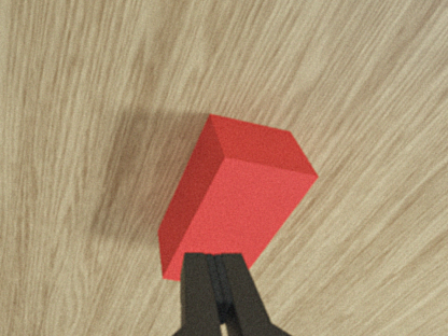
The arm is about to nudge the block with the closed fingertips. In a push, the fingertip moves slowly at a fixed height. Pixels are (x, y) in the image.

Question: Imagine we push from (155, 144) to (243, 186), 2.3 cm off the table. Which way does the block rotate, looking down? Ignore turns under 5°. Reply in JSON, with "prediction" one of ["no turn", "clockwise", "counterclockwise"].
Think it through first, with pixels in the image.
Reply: In the image, it goes mostly right.
The center of mass is at (223, 208).
The push's line passes above the center of mass.
Pushing right, above the center of mass, turns it clockwise.
Answer: {"prediction": "clockwise"}
